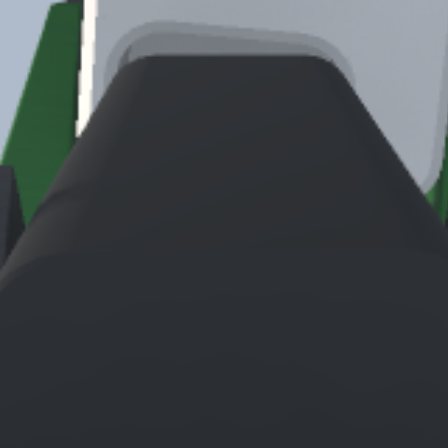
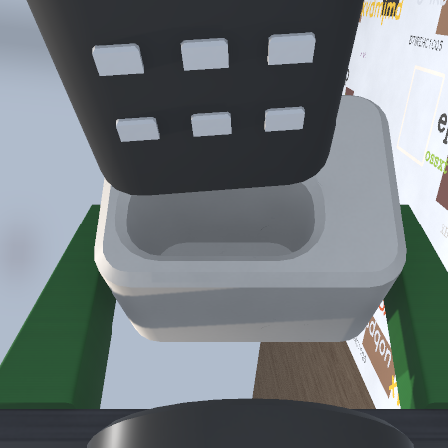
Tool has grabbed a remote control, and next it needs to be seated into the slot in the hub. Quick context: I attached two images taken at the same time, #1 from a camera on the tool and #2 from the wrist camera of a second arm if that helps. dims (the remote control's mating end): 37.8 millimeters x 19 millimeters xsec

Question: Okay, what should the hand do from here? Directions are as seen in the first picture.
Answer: Roll the remote control 5° clockwise, as seen from its back end. Then push it straight in.
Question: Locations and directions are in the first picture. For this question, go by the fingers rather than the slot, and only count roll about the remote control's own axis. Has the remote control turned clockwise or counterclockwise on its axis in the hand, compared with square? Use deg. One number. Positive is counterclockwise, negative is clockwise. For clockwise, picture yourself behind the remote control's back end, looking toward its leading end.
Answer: 0
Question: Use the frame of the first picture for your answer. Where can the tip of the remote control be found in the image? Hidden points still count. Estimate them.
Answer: [229, 117]
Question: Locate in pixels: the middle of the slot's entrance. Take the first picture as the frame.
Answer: [229, 98]
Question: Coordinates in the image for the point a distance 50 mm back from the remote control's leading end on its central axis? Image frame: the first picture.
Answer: [231, 175]
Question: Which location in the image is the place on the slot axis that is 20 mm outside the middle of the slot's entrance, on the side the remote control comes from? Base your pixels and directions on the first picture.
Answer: [229, 114]
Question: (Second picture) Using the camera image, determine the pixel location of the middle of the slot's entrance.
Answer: [220, 208]
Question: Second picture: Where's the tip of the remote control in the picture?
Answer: [214, 142]
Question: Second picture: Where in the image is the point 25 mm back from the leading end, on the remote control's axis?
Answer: [203, 20]
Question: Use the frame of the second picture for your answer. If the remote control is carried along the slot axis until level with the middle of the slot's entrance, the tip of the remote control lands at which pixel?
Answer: [220, 208]
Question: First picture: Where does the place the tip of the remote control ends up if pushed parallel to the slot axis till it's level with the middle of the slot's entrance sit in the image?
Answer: [229, 98]
